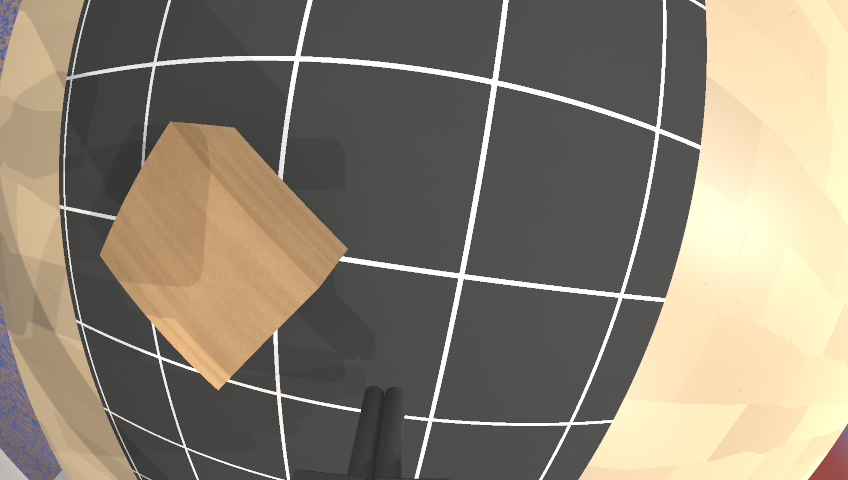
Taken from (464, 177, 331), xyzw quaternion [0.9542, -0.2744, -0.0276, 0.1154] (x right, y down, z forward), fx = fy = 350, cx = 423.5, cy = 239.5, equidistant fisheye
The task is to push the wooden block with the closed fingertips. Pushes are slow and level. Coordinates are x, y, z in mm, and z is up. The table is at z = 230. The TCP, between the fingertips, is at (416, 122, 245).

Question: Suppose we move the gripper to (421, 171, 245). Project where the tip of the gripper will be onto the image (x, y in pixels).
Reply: (297, 264)

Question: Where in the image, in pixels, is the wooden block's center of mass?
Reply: (217, 252)

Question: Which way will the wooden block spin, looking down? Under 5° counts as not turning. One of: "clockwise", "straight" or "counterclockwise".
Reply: counterclockwise
